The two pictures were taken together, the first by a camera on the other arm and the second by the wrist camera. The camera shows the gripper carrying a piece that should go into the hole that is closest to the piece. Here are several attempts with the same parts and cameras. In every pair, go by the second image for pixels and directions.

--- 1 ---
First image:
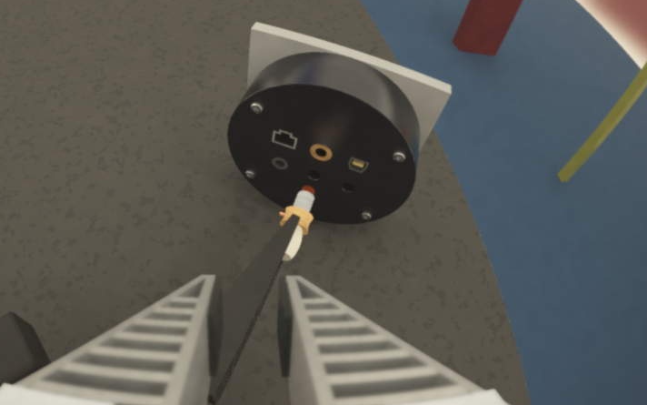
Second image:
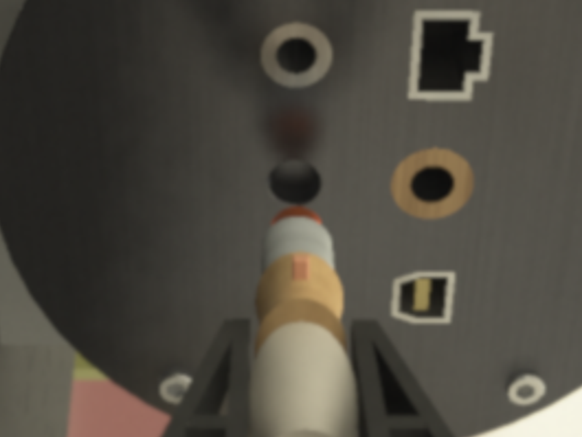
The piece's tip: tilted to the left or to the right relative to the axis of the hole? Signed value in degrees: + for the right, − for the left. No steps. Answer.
0
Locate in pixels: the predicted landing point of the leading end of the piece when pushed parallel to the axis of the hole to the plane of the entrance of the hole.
(294, 183)

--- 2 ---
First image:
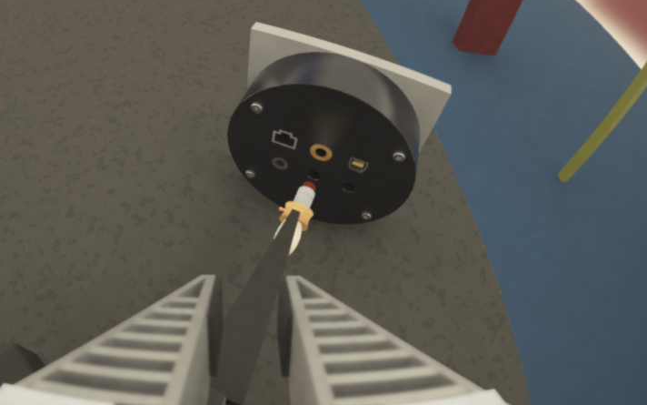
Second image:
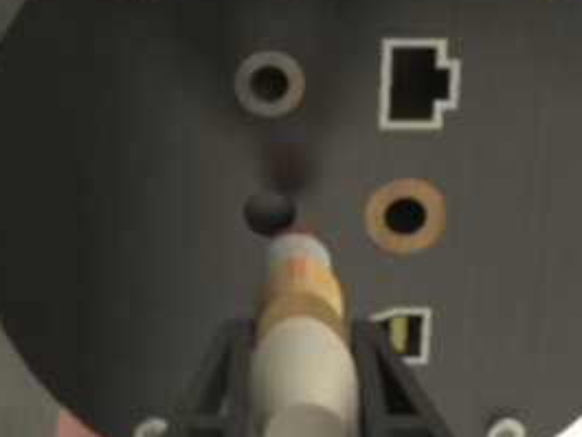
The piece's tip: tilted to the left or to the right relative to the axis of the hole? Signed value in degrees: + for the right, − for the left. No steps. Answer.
0
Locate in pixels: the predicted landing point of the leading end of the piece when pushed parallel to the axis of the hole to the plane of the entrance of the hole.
(292, 214)
